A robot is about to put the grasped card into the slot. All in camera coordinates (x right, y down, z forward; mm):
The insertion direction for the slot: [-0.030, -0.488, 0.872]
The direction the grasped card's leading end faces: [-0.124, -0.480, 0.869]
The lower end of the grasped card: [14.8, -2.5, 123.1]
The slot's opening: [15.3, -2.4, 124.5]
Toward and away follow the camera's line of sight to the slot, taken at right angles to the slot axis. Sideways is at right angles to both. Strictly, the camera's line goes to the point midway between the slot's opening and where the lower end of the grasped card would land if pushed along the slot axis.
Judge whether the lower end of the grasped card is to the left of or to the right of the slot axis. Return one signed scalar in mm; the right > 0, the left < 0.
0
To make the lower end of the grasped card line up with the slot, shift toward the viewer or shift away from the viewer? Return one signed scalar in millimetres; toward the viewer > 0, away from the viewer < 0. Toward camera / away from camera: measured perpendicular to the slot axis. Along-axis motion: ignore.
-1
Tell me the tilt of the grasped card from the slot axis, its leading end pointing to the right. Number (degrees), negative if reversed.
-5
